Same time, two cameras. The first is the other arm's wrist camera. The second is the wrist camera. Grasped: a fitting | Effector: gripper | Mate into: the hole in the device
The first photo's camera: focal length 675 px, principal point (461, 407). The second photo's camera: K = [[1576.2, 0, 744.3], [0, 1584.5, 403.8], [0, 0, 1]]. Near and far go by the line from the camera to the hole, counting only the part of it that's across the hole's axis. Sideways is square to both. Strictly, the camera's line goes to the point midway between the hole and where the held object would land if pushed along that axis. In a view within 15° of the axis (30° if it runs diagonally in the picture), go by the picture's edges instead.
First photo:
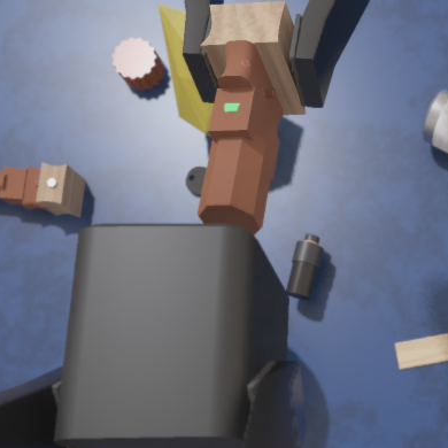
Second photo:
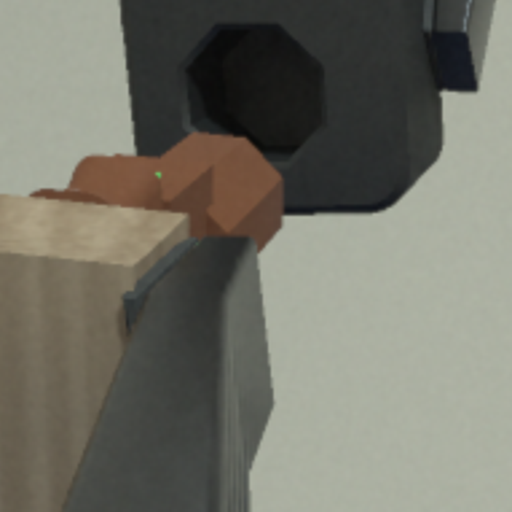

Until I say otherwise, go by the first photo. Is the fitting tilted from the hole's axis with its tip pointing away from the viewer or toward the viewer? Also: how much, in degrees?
6° toward

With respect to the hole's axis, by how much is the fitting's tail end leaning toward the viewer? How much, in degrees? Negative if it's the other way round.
-6

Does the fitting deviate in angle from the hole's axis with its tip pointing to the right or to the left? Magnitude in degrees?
6° left

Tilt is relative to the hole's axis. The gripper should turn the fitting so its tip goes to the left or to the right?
So the tip goes to the right.

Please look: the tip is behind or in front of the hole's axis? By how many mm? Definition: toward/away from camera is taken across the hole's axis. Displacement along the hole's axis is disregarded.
9.9 mm behind

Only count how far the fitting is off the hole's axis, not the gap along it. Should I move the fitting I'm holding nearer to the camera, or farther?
I should move it nearer.

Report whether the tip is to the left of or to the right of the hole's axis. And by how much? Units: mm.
3.8 mm right

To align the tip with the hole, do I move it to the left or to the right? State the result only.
Left
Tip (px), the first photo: (229, 222)
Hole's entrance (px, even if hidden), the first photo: (210, 274)
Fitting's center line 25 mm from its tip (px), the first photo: (243, 149)
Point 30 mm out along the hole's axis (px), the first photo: (217, 166)
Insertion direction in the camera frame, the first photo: [0.02, 0.97, -0.23]
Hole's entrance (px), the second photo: (253, 96)
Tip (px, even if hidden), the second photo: (222, 194)
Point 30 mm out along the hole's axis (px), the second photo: (197, 116)
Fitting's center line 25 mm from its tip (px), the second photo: (158, 253)
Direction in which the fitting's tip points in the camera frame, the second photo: [-0.02, -0.39, 0.92]
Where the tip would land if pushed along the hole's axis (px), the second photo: (256, 174)
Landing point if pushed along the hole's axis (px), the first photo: (225, 291)
